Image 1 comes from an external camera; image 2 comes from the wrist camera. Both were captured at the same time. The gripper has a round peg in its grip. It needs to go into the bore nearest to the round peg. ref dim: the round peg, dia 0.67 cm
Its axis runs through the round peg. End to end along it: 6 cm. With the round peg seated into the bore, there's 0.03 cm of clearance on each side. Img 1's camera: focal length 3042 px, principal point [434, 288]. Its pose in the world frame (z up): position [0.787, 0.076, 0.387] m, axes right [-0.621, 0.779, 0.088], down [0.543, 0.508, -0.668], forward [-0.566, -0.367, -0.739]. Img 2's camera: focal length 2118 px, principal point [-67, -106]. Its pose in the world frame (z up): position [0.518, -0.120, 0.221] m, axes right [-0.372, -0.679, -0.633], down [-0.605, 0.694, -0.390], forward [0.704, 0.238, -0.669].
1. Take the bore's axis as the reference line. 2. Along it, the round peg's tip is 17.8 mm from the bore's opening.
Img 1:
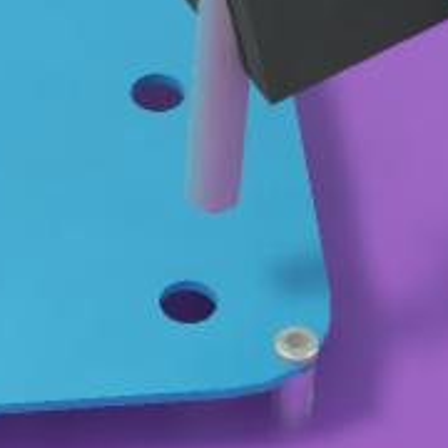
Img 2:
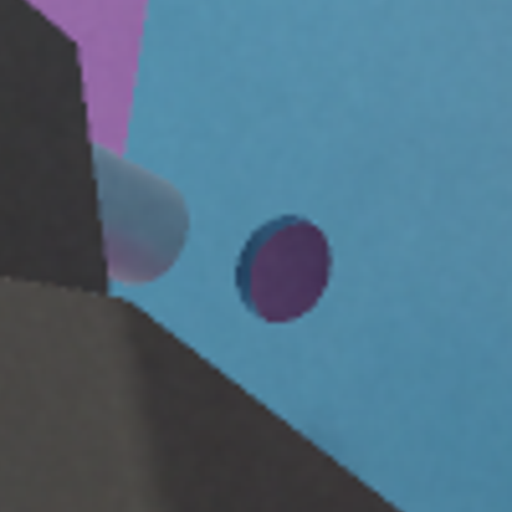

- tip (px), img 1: [212, 194]
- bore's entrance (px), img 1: [188, 302]
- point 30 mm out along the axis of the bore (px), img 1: [195, 131]
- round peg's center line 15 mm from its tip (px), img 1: [219, 101]
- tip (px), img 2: [140, 229]
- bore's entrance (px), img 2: [283, 268]
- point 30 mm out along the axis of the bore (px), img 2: [5, 125]
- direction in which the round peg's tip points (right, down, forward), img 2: [0.60, 0.37, 0.71]
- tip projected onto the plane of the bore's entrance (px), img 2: [295, 307]
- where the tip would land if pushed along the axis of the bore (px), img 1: [207, 293]

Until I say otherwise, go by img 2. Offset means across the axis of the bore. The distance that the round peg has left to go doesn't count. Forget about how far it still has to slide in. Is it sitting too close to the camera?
Yes

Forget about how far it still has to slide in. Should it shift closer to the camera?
No

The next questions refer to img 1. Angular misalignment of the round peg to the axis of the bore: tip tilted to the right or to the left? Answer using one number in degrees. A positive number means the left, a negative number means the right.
+1.3

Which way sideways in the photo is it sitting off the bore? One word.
right
